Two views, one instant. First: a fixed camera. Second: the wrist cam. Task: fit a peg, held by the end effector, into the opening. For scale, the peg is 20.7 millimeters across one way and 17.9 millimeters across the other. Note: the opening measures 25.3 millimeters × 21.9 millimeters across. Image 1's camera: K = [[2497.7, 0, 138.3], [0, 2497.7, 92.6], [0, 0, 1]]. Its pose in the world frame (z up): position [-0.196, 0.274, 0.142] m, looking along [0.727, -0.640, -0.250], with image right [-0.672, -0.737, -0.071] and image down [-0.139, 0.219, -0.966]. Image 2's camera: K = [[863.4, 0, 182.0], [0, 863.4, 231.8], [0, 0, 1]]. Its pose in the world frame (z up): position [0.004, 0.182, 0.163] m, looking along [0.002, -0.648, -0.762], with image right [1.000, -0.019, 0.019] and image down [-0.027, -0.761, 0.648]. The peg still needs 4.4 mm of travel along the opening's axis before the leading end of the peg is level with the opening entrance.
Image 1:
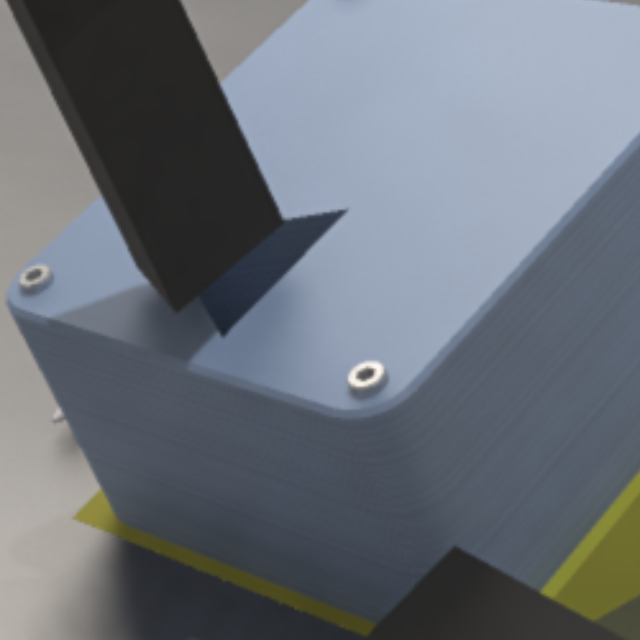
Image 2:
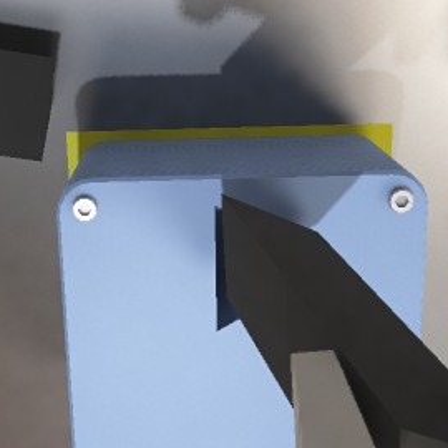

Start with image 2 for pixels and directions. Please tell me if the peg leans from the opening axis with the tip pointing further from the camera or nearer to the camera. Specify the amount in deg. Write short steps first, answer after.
Tip at (255, 241)
50 mm back along its center line: (370, 392)
If it were straight, that would be at (291, 358)
The difference has a component of 59.0 px further from the camera
At about 7.08 px/mm, that's 59.0 / 7.08 = 8.3 mm
Its tail end leans asin(8.3 / 50) = 10° that way, so its tip points nearer to the camera
So: nearer, 10 degrees
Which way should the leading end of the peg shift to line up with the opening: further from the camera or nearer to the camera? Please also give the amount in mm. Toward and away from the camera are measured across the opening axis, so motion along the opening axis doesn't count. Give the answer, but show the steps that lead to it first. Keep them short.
Image 2: tip at (255, 241), opening at (254, 268)
Image 1: tip at (199, 267), opening at (245, 260)
Let g be the gap along the axis, d the offset away from image 2's camera, and s the offset to the right in image 2
s ≈ 1.6 mm
In image 2 it looks -4.7 mm out along the axis: 0.34 g + 0.94 d - 0.01 s = -4.7
In image 1 it looks 1.5 mm out along the axis: 0.83 g + 0.42 d + 0.36 s = 1.5
Solving: g = 4.4 mm, d = -6.6 mm
So: further, 6.6 mm
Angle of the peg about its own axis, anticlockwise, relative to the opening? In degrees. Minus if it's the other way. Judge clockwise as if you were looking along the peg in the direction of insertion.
3
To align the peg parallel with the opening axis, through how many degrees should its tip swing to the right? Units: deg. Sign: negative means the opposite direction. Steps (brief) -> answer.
Tip at (255, 241)
50 mm back along its center line: (370, 392)
If it were straight, that would be at (291, 358)
The difference has a component of 66.9 px to the right
At about 7.88 px/mm, that's 66.9 / 7.88 = 8.5 mm
Its tail end leans asin(8.5 / 50) = 10° that way, so its tip points to the left
So: 10
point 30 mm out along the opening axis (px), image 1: (158, 67)
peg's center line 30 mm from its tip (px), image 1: (95, 53)
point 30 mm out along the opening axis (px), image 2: (271, 331)
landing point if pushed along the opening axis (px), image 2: (253, 234)
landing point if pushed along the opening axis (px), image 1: (212, 295)
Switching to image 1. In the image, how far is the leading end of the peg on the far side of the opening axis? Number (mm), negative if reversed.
-3.8
